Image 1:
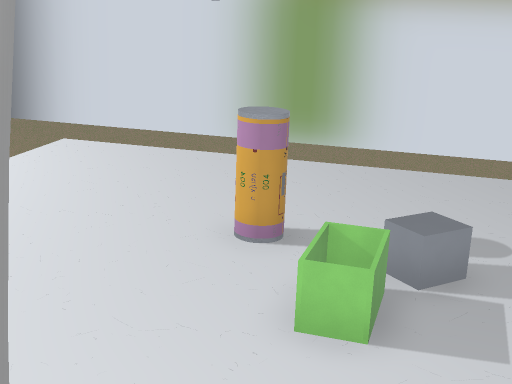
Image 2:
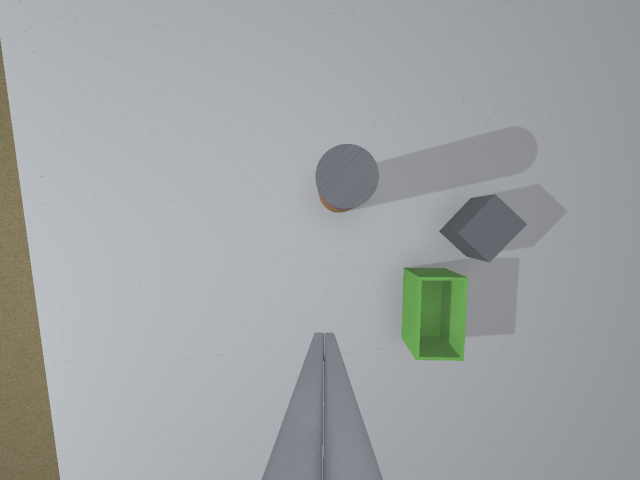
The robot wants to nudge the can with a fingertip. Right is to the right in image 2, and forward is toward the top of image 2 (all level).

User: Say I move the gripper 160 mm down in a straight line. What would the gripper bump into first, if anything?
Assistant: Nothing
